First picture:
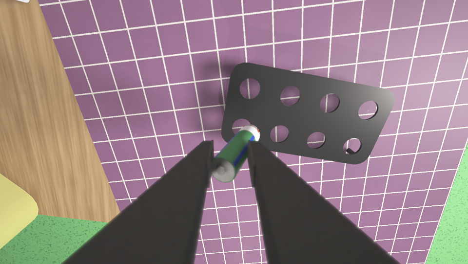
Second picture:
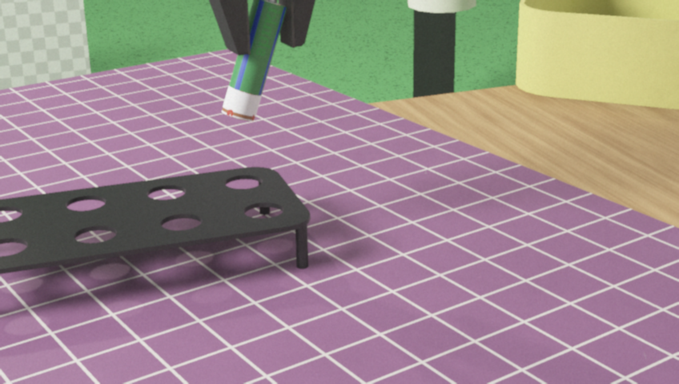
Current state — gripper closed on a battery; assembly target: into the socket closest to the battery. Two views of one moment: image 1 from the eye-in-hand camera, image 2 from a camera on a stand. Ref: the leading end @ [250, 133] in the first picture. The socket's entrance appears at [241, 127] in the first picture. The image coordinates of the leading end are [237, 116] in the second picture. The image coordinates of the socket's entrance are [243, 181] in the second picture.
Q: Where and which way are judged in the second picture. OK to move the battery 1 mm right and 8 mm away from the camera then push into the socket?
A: Not yet. Swing the battery's rear end 19 degrees left and 9 degrees toward the camera, pivoting on its leading end. Then make that move, and slide it straight in.
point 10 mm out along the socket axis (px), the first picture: [242, 131]
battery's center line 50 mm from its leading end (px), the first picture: [222, 170]
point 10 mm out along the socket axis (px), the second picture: [242, 160]
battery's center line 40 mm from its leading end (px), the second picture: [264, 24]
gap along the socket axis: 33 mm
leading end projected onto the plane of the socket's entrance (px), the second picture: [241, 188]
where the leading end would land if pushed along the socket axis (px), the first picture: [246, 120]
